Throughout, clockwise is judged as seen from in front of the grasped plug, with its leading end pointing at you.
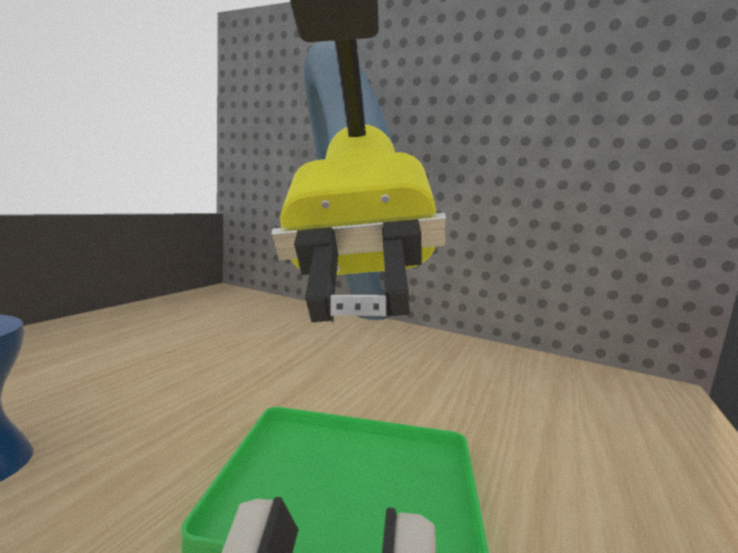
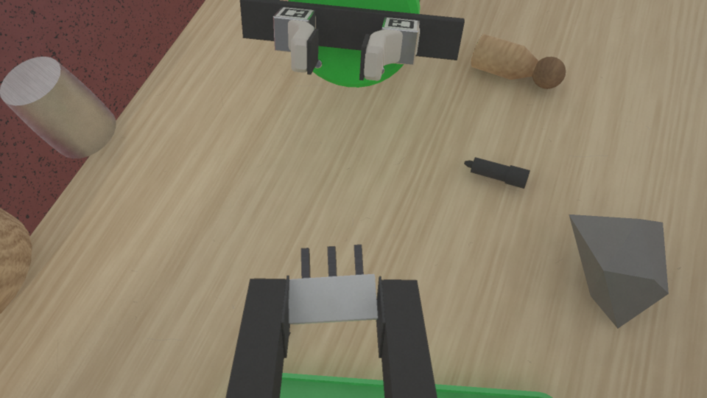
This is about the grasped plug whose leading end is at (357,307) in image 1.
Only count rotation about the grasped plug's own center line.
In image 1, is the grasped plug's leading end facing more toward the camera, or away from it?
Toward

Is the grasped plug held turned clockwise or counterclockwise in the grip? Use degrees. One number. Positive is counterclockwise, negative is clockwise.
-5
